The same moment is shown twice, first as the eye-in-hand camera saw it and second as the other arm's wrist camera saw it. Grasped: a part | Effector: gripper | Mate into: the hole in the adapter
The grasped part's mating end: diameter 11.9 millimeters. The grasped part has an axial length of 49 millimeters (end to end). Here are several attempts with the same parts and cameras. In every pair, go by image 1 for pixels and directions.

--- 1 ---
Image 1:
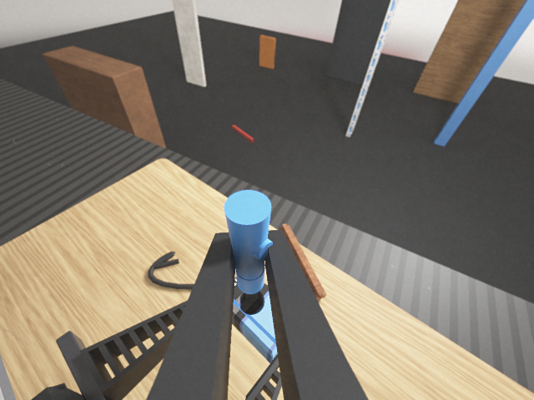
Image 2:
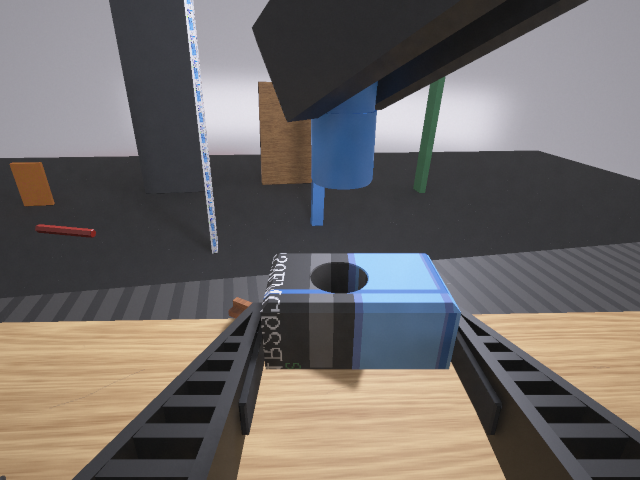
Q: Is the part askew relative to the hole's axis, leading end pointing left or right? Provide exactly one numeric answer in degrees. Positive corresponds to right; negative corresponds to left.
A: 0.0
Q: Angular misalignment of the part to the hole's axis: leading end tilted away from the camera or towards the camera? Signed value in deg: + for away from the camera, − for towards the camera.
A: 0.0
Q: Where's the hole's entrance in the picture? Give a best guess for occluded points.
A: [251, 301]
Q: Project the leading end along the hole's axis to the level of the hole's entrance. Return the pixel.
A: [251, 301]
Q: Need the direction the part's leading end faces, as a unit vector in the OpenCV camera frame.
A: [-0.03, 0.70, 0.72]

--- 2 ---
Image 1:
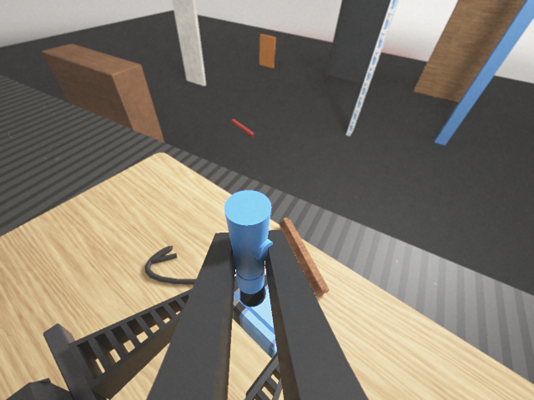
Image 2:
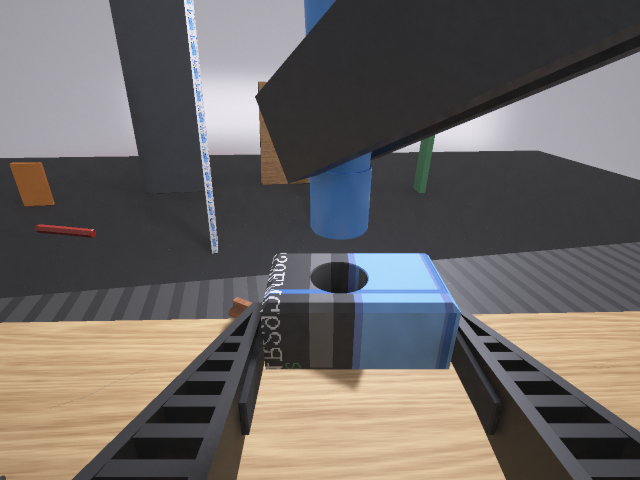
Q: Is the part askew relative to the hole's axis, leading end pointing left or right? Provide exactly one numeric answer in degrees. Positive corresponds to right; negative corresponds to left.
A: 0.0
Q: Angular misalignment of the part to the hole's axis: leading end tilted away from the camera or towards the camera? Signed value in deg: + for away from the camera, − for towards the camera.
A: 0.2
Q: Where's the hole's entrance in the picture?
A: [252, 293]
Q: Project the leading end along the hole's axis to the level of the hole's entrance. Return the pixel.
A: [251, 293]
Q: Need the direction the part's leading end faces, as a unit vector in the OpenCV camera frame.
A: [-0.03, 0.70, 0.72]

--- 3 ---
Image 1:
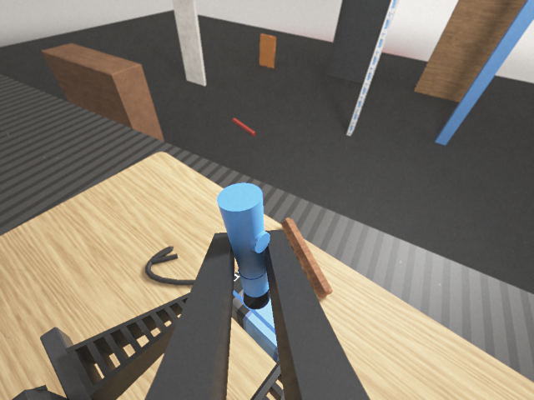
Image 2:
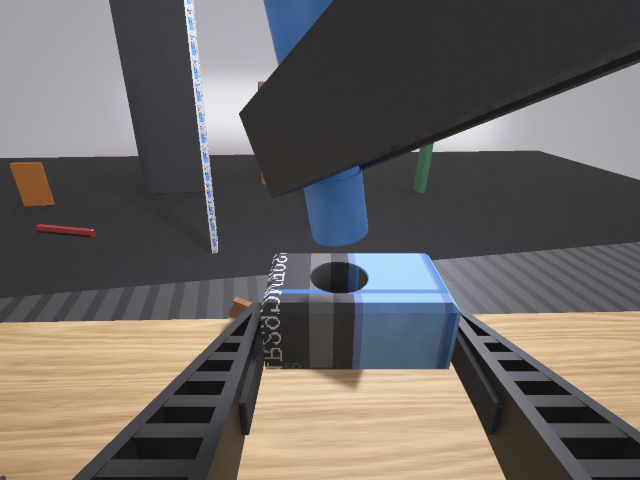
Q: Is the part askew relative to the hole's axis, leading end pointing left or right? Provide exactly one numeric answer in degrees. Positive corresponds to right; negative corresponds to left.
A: 5.8
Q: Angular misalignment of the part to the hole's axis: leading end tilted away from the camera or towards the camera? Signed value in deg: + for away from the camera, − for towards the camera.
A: -7.1
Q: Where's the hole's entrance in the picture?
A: [255, 295]
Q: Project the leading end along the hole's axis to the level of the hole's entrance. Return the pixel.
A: [256, 295]
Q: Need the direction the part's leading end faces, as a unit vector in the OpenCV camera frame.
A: [0.08, 0.78, 0.62]

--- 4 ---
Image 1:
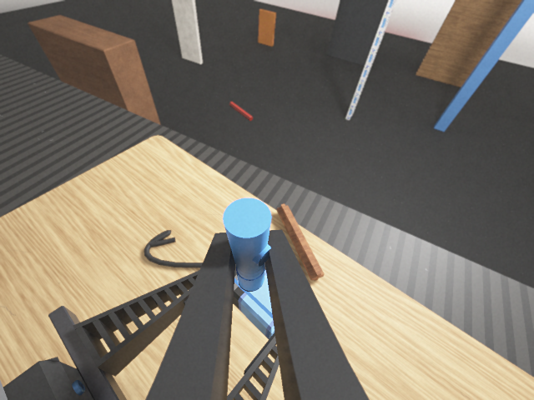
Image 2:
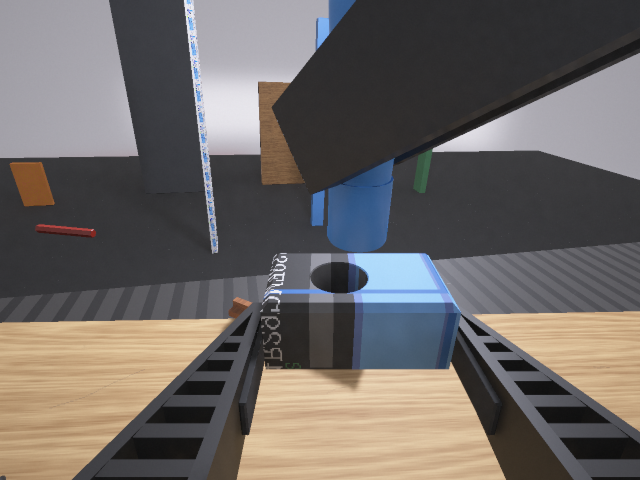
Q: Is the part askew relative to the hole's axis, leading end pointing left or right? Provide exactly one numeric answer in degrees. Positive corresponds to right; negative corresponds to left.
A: 1.3
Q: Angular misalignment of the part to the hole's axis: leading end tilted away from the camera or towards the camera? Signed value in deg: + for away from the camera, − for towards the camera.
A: 2.3
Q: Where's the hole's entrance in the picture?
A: [250, 278]
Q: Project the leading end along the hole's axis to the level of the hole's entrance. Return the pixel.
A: [251, 287]
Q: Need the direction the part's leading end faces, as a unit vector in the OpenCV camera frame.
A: [-0.03, 0.62, 0.79]
